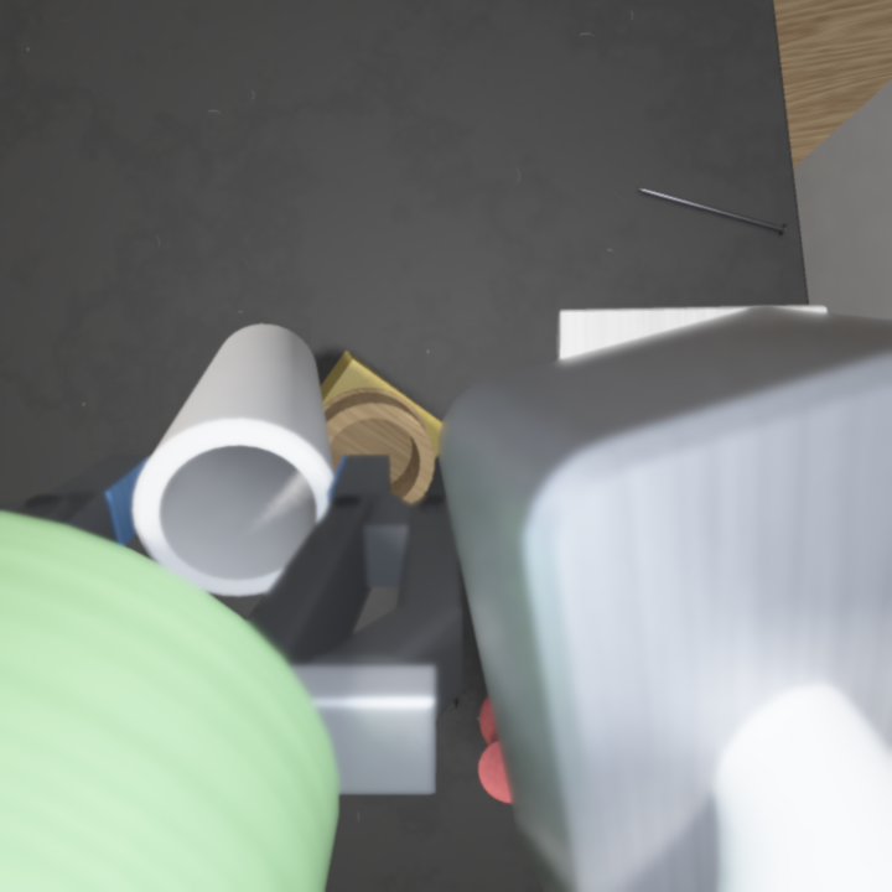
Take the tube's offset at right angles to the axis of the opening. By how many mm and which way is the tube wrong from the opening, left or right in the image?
41.8 mm left

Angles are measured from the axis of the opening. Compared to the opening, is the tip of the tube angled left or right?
Left.

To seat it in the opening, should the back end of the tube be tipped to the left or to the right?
left

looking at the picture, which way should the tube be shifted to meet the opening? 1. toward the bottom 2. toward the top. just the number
1

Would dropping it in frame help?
Yes

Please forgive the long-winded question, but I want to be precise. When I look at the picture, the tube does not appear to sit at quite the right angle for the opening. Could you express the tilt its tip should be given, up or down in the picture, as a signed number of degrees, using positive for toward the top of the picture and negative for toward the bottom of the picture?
-4°

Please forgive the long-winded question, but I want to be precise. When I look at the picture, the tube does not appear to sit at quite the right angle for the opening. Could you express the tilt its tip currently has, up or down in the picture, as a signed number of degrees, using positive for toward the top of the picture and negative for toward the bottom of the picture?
+4°

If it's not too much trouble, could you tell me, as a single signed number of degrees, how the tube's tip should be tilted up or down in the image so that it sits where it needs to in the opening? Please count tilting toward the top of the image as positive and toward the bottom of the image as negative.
-4°
